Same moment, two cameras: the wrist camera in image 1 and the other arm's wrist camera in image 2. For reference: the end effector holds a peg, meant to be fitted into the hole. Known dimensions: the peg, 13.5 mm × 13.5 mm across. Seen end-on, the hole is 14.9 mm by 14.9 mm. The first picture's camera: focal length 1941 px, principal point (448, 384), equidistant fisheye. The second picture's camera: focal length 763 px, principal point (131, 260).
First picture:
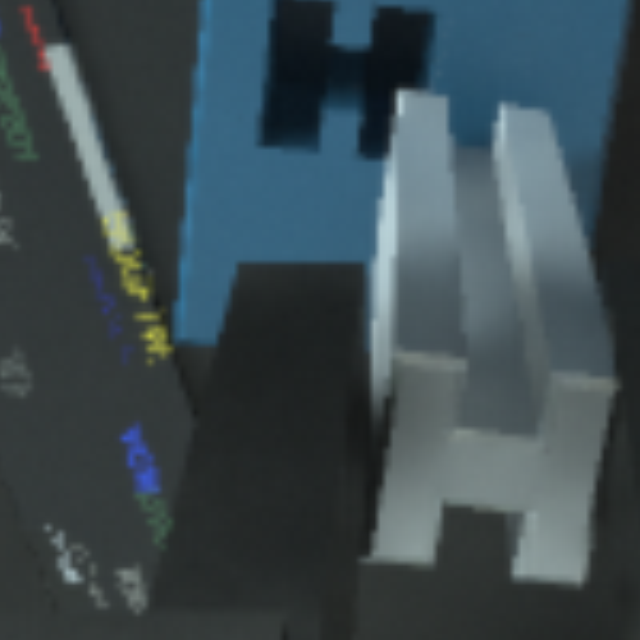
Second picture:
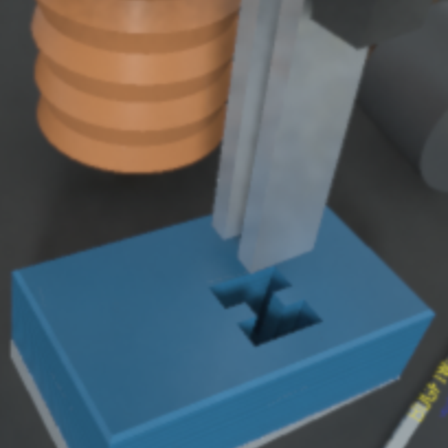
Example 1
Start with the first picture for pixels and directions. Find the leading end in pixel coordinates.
(461, 170)

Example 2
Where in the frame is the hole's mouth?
(346, 79)

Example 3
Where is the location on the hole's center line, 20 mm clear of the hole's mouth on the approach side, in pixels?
(336, 158)

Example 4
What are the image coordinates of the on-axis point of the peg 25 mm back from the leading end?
(469, 254)

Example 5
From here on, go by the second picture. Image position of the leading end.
(261, 239)

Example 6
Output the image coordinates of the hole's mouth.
(265, 304)

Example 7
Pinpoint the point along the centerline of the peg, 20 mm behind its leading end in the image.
(277, 156)

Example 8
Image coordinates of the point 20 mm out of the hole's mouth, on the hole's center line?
(293, 220)

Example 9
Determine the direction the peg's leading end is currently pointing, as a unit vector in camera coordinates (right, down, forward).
[-0.02, 0.68, 0.74]

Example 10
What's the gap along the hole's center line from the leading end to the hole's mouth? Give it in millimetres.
3.8 mm

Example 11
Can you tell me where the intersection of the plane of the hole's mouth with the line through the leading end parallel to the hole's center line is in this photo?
(256, 254)

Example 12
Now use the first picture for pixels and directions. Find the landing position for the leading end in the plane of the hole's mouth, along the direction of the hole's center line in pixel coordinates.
(460, 155)

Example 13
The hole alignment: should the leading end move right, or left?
left

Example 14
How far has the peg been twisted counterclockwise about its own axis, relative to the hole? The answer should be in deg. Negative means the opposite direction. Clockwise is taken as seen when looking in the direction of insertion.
-1

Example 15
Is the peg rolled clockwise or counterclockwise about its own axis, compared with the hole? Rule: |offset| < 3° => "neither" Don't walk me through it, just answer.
neither

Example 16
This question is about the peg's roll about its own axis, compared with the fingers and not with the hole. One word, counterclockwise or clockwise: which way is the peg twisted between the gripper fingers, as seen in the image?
clockwise

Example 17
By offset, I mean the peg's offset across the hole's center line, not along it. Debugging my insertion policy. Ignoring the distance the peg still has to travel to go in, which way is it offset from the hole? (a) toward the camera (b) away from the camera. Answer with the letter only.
b

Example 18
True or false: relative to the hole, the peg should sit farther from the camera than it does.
False

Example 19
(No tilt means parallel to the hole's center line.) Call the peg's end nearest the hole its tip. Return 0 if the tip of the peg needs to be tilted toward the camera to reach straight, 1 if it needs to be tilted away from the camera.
0

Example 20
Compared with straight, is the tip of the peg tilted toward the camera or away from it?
The tip is tilted 6° away from the camera.
